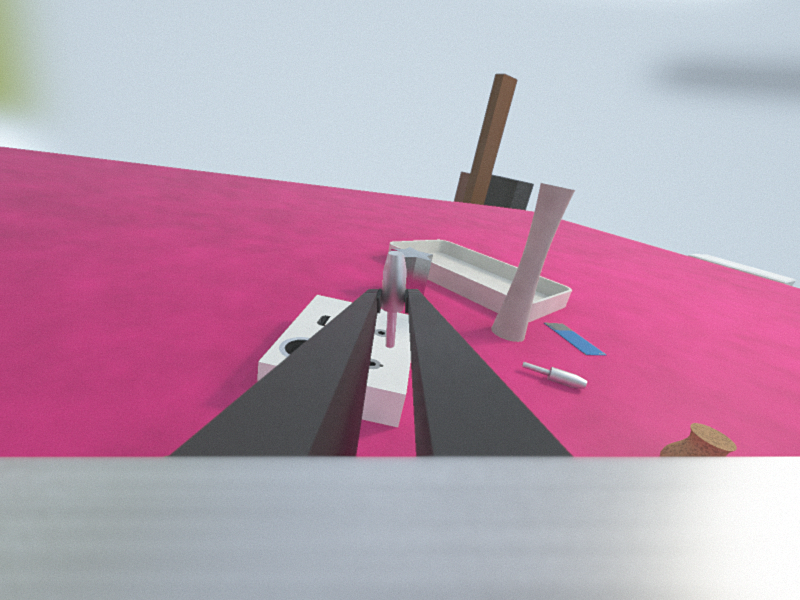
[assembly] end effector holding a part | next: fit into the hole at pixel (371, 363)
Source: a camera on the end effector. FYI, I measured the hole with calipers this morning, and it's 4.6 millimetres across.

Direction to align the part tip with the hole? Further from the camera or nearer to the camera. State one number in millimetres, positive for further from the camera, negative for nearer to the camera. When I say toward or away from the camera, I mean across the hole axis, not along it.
26.5
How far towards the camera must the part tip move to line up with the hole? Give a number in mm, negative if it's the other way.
-26.5
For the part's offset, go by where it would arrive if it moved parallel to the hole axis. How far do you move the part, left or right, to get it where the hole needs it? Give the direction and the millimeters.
6.7 mm left
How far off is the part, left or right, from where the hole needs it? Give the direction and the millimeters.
6.7 mm right
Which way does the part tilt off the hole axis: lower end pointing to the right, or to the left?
Right
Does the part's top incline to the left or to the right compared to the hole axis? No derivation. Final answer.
Left
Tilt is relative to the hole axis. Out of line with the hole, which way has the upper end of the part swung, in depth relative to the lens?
Toward the lens
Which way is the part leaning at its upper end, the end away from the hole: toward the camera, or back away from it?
Toward the camera
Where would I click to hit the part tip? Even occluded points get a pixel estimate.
[389, 346]
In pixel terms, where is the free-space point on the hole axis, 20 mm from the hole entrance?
[378, 329]
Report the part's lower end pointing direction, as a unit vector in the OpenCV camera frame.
[-0.07, 0.91, 0.41]
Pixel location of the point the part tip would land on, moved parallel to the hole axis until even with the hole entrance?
[379, 397]
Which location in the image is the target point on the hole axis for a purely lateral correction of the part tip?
[380, 317]
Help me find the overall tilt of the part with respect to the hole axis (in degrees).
7°
